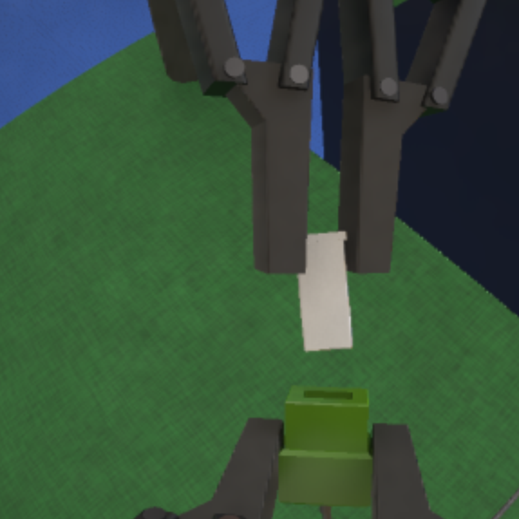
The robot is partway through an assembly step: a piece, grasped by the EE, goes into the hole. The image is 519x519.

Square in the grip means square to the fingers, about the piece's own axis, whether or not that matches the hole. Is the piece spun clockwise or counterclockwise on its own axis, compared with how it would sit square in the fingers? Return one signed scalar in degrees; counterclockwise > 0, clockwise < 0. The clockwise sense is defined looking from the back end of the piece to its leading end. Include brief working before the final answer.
Across its leading end, its midline runs from [305, 350] to [352, 346]
Square in the fingers, that would run from [306, 351] to [350, 345]
So it's rolled about 26° clockwise
Answer: -26
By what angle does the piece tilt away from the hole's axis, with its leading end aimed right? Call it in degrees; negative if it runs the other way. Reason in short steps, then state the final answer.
Leading end at [329, 348]
20 mm back along its center line: [322, 269]
If it were straight, that would be at [331, 269]
The difference has a component of 9.7 px left
At about 4.01 px/mm, that's 9.7 / 4.01 = 2.4 mm
Its back end leans asin(2.4 / 20) = 7° that way, so its leading end points right
Answer: 7
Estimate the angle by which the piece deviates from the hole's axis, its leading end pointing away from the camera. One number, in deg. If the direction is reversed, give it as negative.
-6
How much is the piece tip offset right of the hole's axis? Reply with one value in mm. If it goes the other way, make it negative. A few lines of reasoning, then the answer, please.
Leading end at [329, 348], hole at [328, 394]
Gap along the axis ≈ 11.3 mm
Pushed straight in, it lands at [327, 390]
Its miss has a component of 0.5 px left
Scale that way ≈ 3.93 px/mm
Offset = 0.5 / 3.93 = 0.1 mm
Answer: -0.1
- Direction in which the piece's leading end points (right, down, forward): [0.09, 1.00, 0.01]
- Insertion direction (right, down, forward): [-0.04, 0.99, 0.11]
